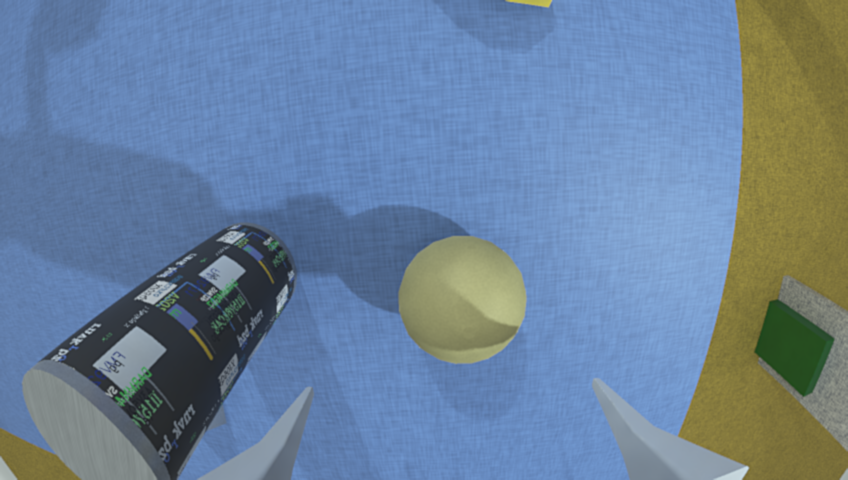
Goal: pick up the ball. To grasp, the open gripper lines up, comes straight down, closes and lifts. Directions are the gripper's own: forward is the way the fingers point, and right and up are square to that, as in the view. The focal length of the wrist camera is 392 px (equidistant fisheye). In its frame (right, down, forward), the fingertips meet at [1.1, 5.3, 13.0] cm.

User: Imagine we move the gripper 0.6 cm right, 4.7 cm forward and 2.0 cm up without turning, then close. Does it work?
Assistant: Yes.
